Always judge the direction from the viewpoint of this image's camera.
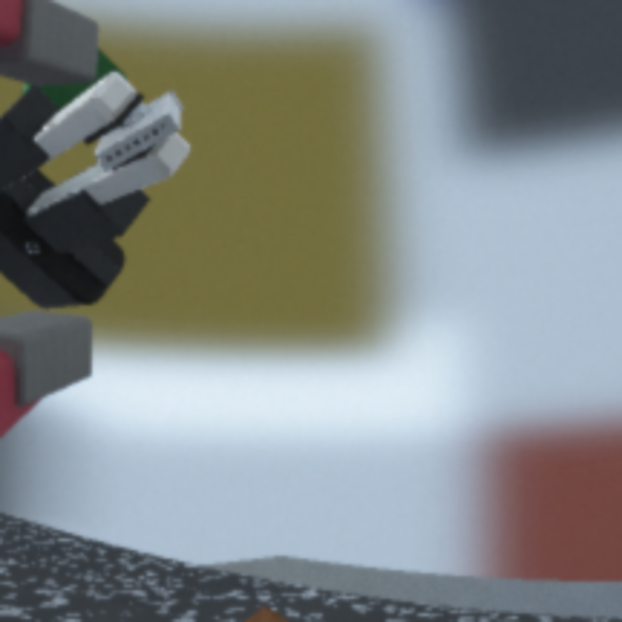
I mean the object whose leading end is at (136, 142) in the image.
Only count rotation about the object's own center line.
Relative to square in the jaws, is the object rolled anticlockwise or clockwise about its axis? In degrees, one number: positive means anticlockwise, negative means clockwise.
-13
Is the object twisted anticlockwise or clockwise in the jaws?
Clockwise
